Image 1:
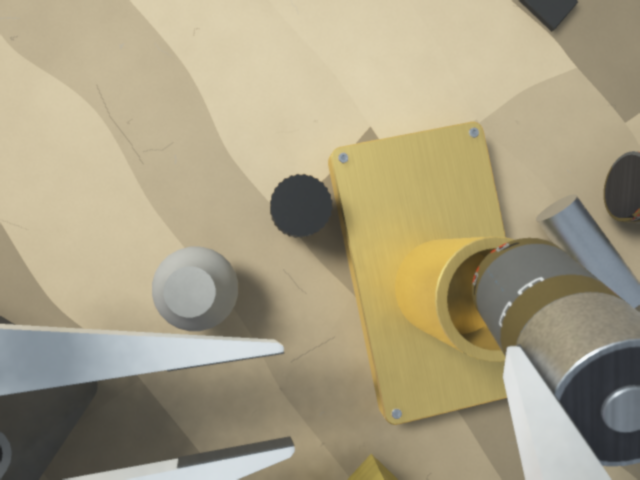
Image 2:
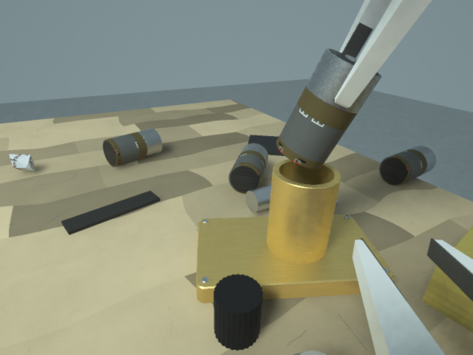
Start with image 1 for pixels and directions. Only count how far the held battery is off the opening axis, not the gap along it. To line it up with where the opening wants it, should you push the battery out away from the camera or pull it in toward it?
Pull in
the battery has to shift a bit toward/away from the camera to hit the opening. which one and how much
toward, 2.7 mm
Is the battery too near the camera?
No
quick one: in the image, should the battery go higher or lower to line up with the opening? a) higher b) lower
b
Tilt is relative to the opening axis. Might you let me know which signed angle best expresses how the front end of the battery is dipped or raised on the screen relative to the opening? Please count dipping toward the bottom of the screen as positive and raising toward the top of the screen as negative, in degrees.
-22°
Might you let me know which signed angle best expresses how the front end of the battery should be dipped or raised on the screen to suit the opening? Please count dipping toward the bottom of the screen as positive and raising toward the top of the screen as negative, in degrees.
+22°
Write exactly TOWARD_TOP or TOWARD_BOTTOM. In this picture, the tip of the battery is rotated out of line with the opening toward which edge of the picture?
TOWARD_TOP
